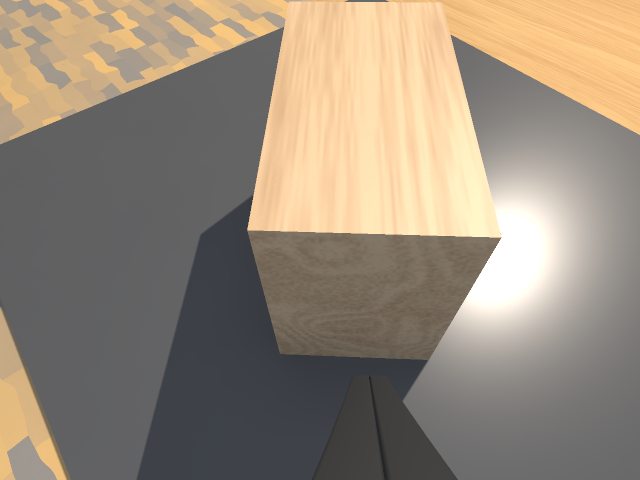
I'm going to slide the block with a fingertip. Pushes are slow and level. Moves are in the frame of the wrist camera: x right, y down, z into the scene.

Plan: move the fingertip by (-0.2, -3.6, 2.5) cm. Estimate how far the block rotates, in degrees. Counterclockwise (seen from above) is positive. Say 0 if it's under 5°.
0
